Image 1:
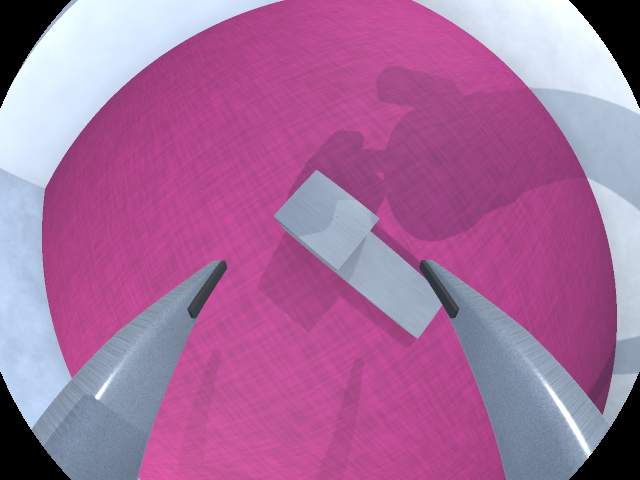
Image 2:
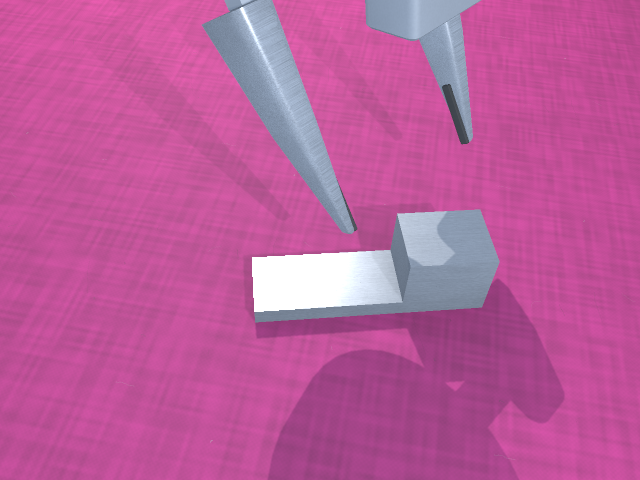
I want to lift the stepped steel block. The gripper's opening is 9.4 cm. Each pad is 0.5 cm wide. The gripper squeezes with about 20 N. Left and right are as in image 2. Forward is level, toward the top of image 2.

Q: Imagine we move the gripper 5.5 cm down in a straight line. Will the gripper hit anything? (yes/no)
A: yes
